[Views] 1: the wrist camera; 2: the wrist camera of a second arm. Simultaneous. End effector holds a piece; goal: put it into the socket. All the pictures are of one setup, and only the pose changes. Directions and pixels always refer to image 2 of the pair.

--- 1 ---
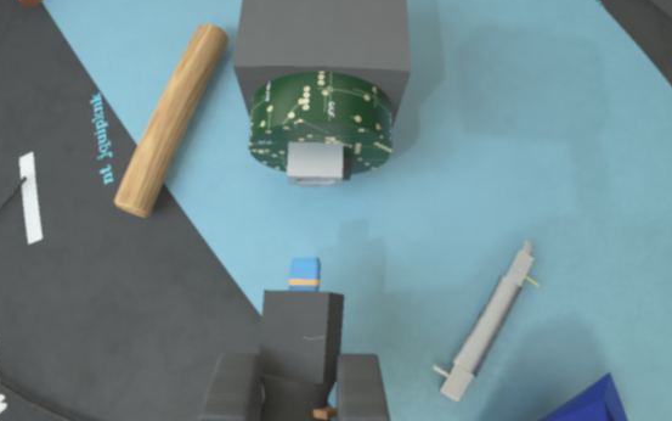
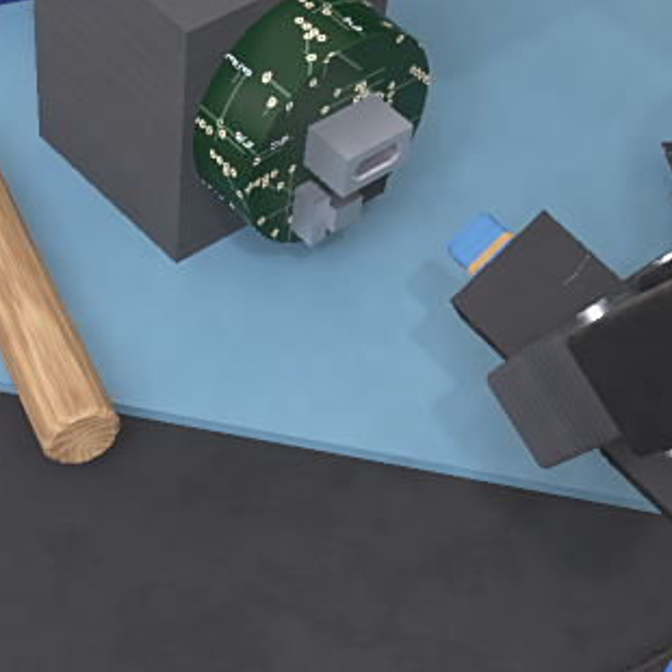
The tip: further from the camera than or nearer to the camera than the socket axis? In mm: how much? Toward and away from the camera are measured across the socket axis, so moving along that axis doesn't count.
nearer, 2.9 mm
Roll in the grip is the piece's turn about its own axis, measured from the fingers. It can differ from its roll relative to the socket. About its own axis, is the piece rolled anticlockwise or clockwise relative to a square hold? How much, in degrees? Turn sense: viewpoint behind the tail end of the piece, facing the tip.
anticlockwise, 31.5°
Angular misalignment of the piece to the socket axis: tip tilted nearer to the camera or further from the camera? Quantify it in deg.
further, 0.2°
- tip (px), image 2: [464, 229]
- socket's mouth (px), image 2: [377, 161]
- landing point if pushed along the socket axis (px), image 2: [373, 153]
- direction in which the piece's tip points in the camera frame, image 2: [-0.61, -0.70, 0.37]

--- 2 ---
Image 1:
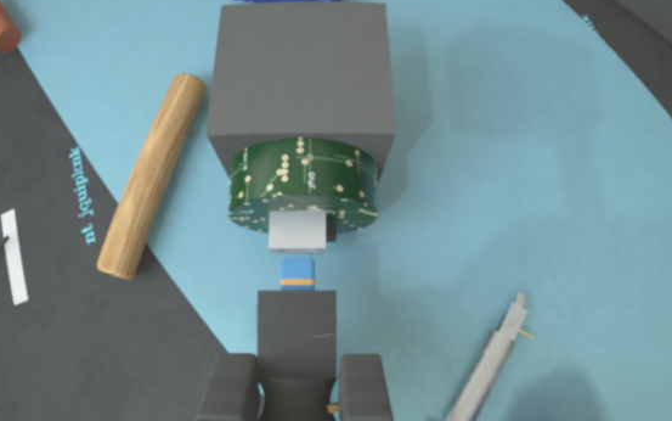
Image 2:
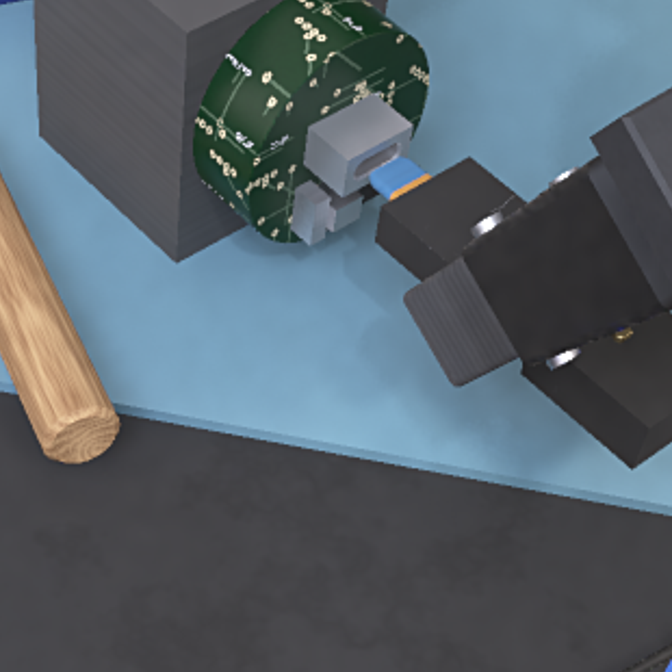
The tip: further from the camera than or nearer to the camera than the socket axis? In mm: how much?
0.0 mm
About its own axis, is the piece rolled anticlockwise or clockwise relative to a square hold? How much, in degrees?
0.0°
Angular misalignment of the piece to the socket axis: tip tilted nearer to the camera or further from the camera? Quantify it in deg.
0.0°
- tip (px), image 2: [385, 168]
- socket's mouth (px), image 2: [377, 161]
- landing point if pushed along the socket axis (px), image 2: [377, 161]
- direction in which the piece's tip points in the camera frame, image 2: [-0.64, -0.66, 0.38]

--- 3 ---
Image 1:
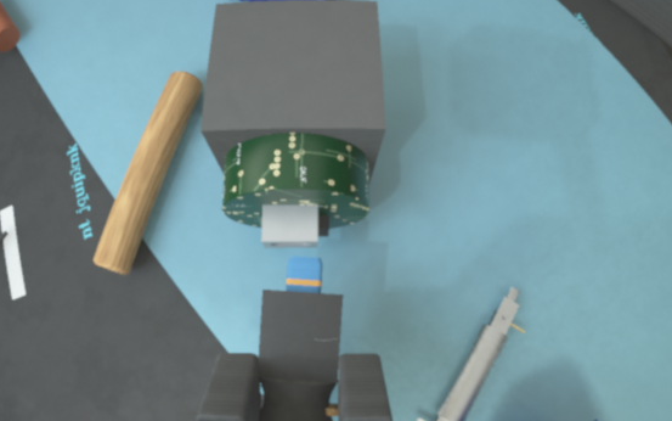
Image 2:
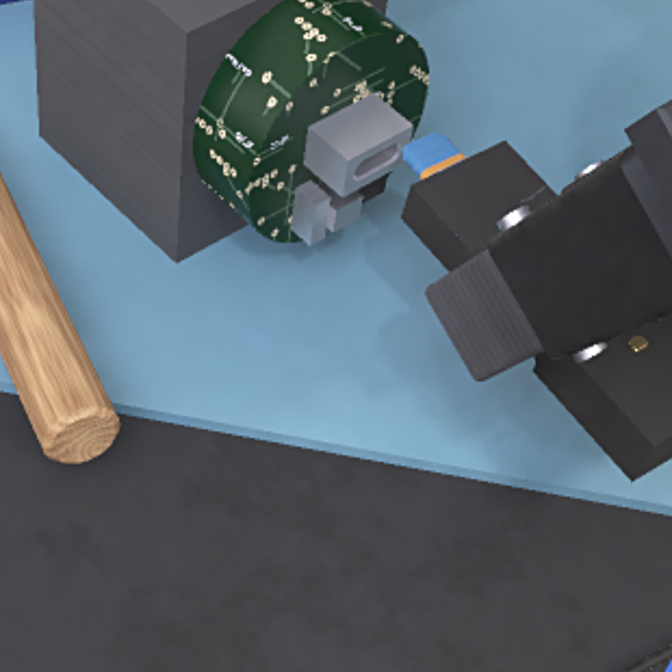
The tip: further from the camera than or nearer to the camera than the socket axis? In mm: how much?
nearer, 0.9 mm
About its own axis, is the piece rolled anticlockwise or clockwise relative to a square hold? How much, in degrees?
anticlockwise, 0.2°
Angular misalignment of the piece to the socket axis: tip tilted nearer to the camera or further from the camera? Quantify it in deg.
nearer, 2.1°
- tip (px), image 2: [419, 142]
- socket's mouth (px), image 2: [377, 161]
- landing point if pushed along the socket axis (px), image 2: [401, 127]
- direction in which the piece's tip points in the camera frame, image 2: [-0.58, -0.75, 0.32]

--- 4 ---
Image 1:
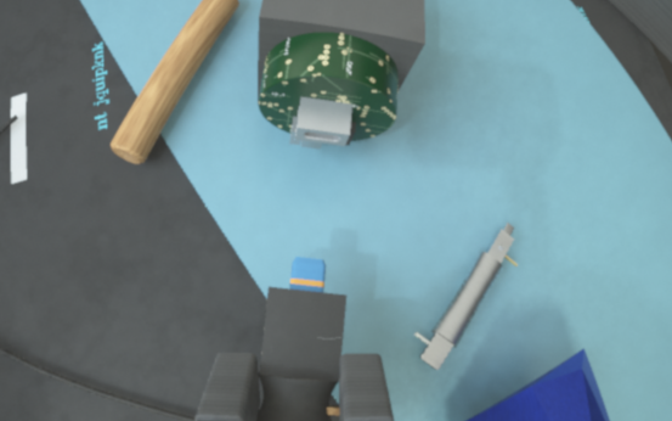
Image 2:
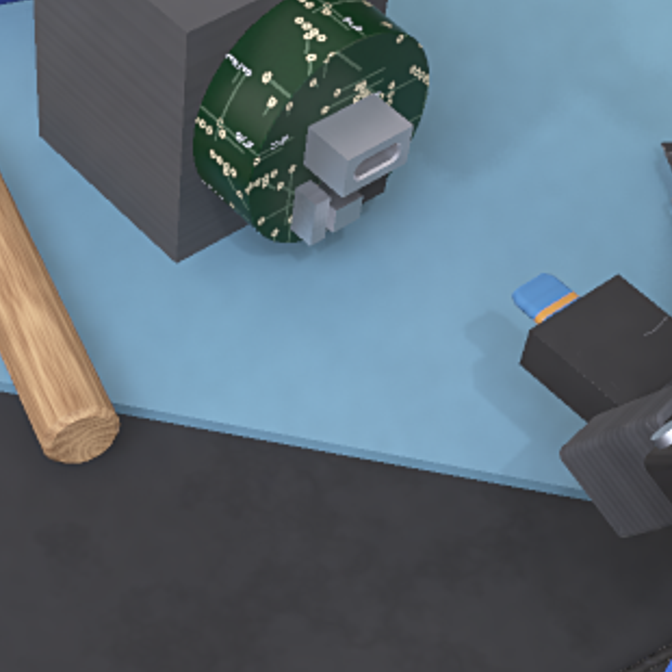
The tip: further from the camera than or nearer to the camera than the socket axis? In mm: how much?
nearer, 0.2 mm
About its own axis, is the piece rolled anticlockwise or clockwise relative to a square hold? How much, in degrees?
clockwise, 7.3°
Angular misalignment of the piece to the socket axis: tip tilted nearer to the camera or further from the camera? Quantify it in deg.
further, 0.1°
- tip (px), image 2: [528, 285]
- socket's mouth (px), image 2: [377, 161]
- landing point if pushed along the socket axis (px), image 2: [378, 159]
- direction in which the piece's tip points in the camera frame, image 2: [-0.64, -0.66, 0.38]

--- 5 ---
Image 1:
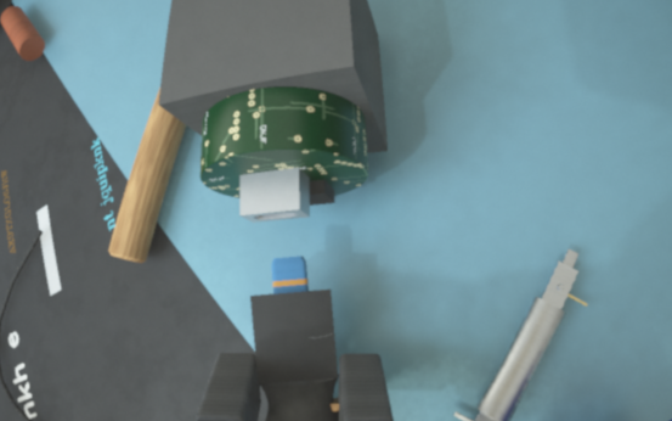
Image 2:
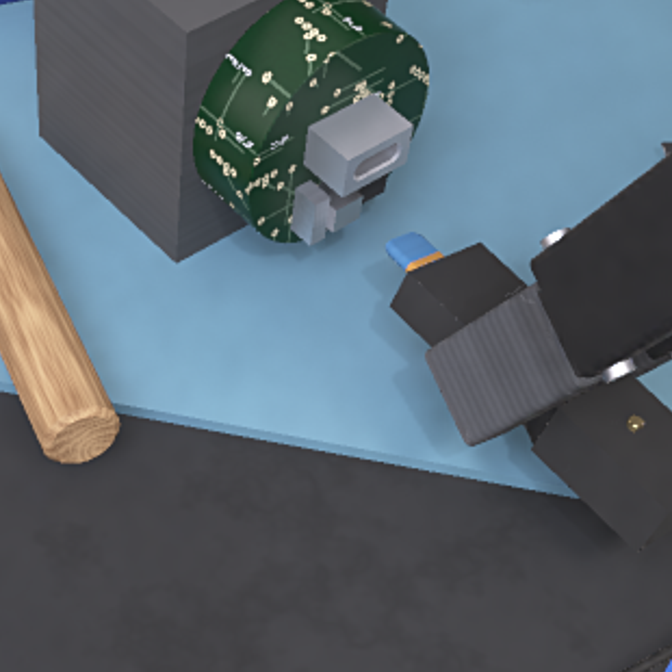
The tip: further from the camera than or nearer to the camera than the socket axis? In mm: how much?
further, 8.1 mm
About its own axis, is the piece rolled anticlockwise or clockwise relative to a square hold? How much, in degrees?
clockwise, 0.3°
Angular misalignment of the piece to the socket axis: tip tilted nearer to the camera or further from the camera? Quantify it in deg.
nearer, 5.7°
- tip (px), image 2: [399, 239]
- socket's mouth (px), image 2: [377, 161]
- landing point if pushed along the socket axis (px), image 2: [366, 212]
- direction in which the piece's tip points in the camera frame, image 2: [-0.66, -0.70, 0.28]

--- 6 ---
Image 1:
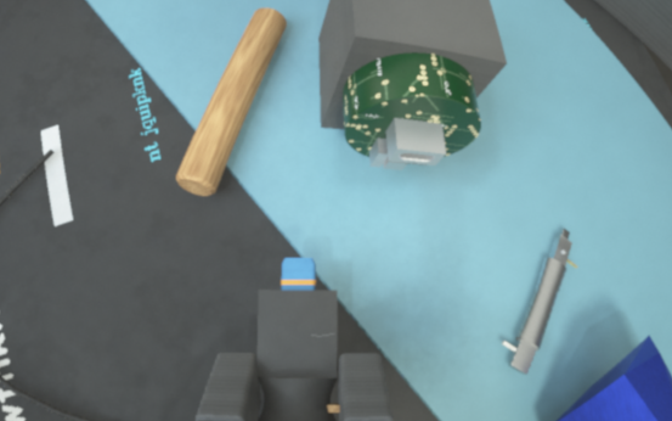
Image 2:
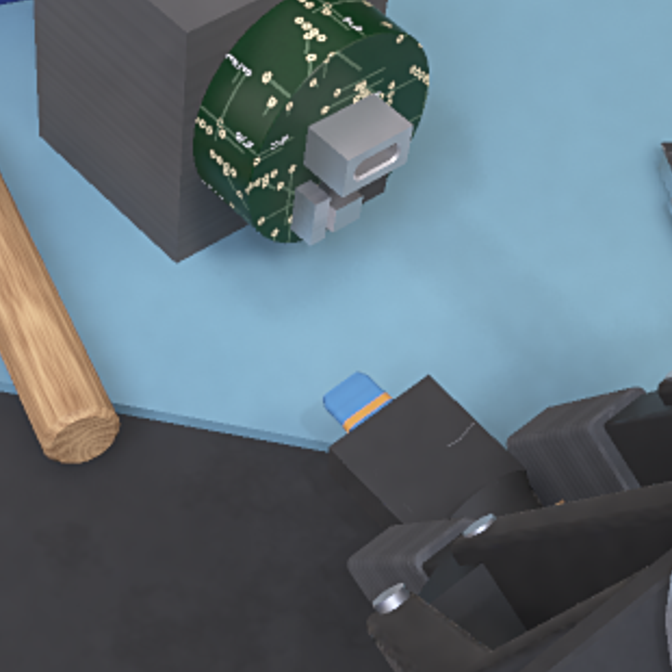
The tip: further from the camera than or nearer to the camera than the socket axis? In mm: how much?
nearer, 14.8 mm
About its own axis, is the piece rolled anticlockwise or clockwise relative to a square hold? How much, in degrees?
0.0°
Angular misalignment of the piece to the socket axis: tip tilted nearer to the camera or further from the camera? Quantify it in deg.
nearer, 1.2°
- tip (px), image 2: [340, 386]
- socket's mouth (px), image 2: [377, 161]
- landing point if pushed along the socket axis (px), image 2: [223, 277]
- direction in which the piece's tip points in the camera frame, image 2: [-0.63, -0.69, 0.36]
